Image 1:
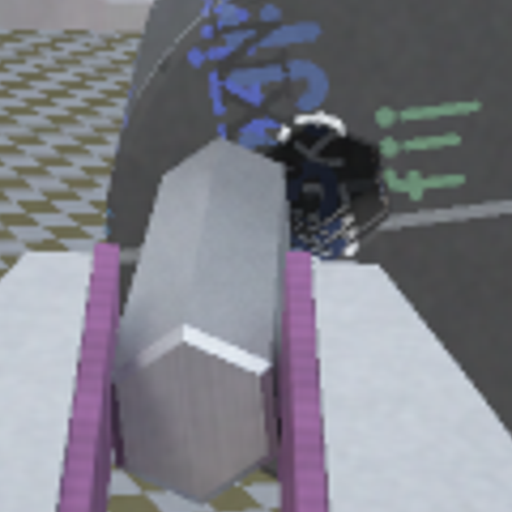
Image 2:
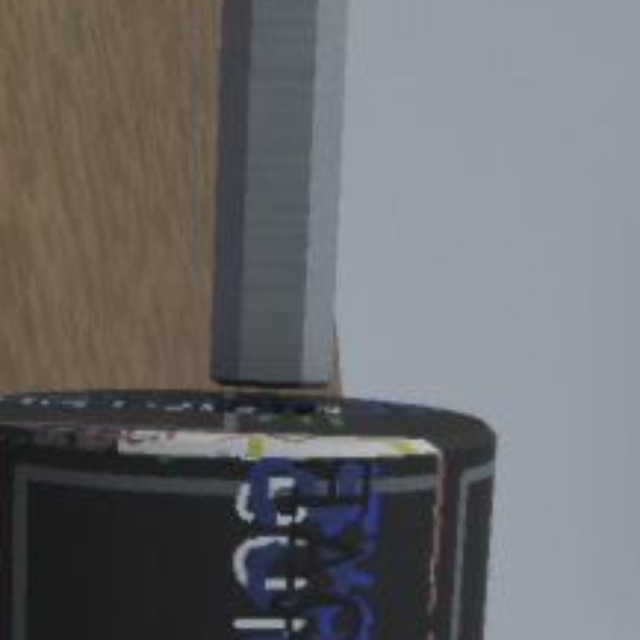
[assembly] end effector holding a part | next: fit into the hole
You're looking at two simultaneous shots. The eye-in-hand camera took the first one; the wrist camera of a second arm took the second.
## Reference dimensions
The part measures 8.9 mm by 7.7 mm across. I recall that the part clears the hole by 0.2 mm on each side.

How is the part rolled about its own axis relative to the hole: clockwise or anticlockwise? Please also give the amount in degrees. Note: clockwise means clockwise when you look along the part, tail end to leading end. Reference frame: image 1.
1.8 degrees clockwise
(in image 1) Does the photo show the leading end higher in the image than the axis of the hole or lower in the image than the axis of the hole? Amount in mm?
0 mm
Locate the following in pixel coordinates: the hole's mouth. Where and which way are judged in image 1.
(320, 194)
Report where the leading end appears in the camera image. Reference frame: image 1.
(226, 202)
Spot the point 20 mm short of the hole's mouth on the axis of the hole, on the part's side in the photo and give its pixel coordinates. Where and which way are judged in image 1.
(335, 281)
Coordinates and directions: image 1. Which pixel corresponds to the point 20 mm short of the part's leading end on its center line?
(212, 292)
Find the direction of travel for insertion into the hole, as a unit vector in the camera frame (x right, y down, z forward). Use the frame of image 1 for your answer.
[0.02, -0.16, 0.99]
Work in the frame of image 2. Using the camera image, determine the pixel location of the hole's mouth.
(264, 408)
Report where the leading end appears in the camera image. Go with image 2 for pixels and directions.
(270, 387)
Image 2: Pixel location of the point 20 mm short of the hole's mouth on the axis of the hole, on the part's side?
(276, 108)
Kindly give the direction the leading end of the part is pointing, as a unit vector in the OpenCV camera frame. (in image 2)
[-0.03, 0.99, 0.15]
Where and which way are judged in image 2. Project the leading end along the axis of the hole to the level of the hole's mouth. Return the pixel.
(269, 400)
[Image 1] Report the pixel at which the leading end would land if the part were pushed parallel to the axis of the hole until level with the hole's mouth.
(226, 198)
